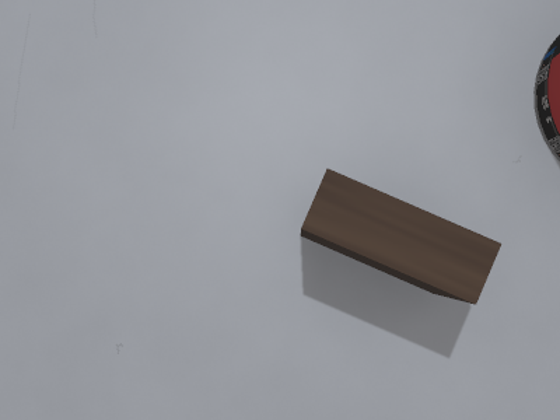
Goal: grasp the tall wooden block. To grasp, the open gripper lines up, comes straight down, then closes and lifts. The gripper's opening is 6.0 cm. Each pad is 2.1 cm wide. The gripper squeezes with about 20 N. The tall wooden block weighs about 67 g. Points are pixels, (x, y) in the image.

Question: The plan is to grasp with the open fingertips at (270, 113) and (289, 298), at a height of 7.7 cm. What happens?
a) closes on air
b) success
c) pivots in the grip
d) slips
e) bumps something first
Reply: d
